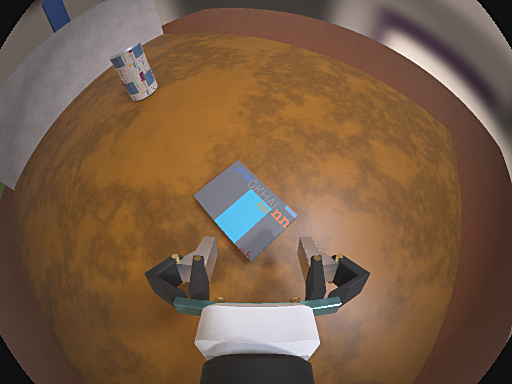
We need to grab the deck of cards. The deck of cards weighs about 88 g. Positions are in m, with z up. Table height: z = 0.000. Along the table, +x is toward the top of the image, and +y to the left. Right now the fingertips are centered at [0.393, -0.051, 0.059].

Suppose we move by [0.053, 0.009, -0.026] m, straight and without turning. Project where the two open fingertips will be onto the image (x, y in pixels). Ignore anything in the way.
[216, 194] and [279, 194]

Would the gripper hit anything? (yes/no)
no

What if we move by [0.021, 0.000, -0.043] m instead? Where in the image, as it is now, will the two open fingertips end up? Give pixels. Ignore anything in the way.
[226, 230] and [287, 230]

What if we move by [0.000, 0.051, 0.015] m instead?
[147, 238] and [225, 244]

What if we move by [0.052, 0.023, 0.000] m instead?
[195, 184] and [266, 183]

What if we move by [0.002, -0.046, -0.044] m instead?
[273, 249] and [331, 246]

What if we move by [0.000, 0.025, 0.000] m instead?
[185, 244] and [265, 246]

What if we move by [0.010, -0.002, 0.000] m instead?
[219, 233] and [300, 233]

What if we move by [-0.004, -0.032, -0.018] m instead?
[259, 253] and [329, 250]
